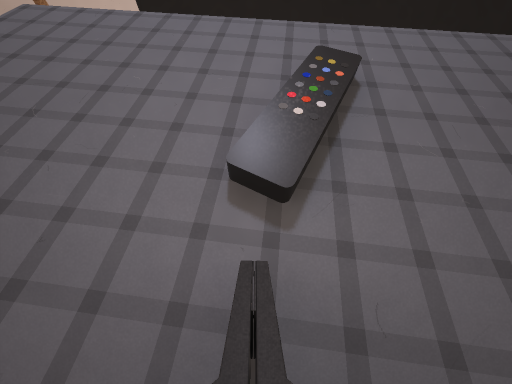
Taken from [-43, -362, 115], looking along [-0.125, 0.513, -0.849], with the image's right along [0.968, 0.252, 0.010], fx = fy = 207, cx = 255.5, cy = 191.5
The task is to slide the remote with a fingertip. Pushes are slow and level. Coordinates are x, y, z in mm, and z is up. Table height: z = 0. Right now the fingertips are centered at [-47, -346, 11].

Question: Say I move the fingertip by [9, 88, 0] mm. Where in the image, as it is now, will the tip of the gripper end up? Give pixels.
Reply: [299, 149]

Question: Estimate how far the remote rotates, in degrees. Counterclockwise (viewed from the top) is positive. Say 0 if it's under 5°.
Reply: 0

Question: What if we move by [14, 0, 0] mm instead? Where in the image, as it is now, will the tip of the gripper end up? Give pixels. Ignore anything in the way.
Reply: [283, 289]

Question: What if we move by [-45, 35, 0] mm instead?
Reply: [194, 195]
